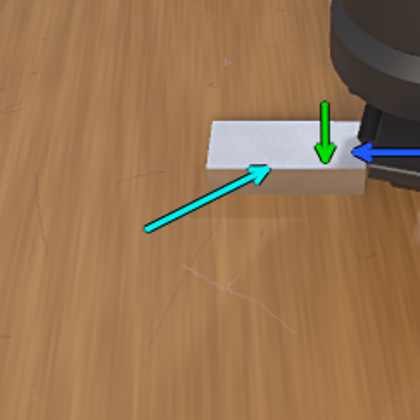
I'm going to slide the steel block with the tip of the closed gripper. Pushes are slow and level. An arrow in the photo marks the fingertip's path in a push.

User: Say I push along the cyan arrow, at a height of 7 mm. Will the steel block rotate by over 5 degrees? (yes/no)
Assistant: yes
